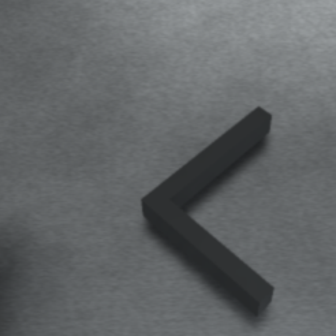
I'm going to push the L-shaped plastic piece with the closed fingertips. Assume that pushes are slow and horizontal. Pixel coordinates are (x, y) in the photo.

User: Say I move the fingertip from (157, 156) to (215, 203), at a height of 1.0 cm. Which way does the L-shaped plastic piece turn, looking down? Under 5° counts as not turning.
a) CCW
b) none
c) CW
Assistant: b
